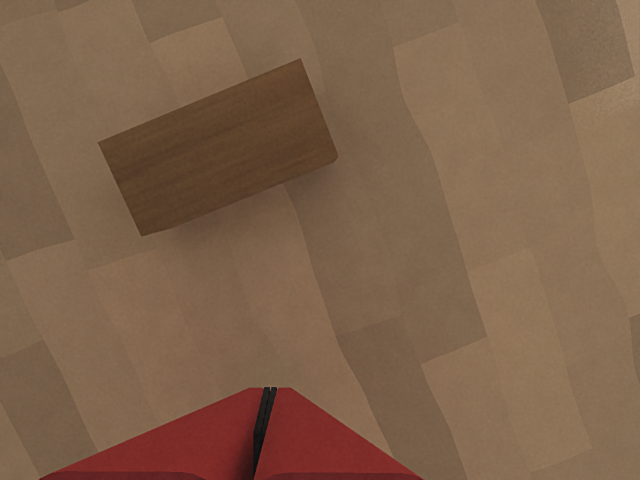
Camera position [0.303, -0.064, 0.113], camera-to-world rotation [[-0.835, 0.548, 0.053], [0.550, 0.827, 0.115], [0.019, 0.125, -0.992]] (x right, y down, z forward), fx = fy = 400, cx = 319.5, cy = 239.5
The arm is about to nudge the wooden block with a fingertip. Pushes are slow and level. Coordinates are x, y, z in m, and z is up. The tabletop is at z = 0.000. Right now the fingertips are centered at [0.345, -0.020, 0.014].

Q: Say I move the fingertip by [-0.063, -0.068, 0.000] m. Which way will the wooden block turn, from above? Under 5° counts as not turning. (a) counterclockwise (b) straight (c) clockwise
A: a

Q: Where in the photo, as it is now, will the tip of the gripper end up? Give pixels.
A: [329, 57]

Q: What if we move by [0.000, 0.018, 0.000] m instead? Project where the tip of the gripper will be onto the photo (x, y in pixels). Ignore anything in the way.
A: [307, 471]
